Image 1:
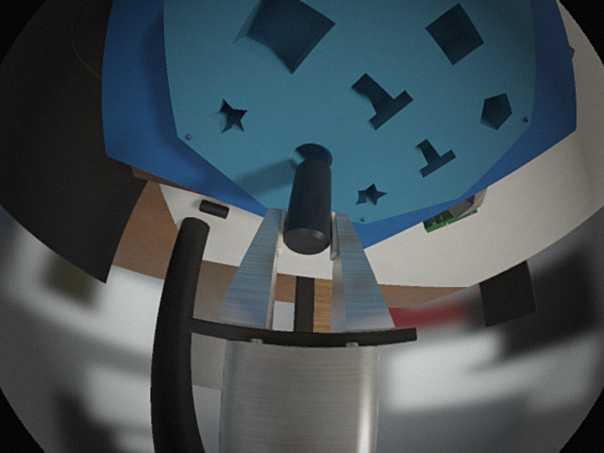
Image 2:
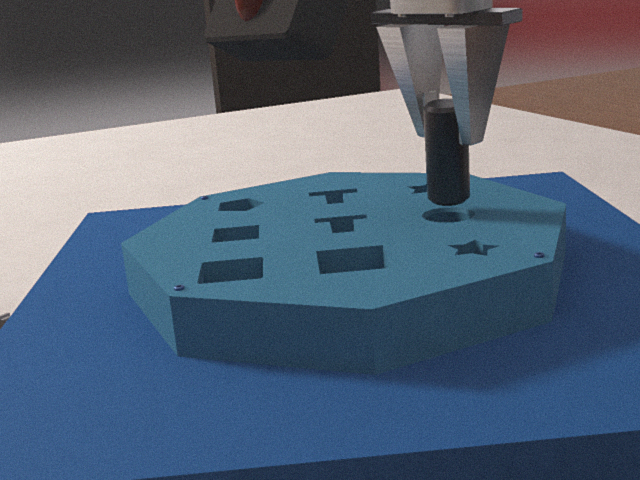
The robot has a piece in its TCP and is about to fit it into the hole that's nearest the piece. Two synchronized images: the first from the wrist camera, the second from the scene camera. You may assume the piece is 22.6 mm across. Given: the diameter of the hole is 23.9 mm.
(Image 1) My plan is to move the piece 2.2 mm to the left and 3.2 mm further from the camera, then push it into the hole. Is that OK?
Not yet. That move goes the wrong way. Tilt the piece's rear end 3.4 deg to the right and 4.3 deg further from the camera, pivoting on its leading end. Shift the piece 2.2 mm to the left and 3.2 mm nearer to the camera. Then guide it straight in.
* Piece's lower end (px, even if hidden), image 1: (313, 171)
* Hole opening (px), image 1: (310, 160)
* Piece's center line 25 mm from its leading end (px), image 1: (310, 201)
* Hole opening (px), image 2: (448, 214)
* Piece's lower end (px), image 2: (448, 199)
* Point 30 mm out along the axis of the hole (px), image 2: (446, 159)
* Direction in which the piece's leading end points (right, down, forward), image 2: [0.09, 0.91, 0.40]
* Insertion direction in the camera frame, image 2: [0.07, 0.95, 0.31]
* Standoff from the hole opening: 7.3 mm
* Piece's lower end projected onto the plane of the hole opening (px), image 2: (449, 212)
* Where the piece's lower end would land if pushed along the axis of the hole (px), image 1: (313, 164)
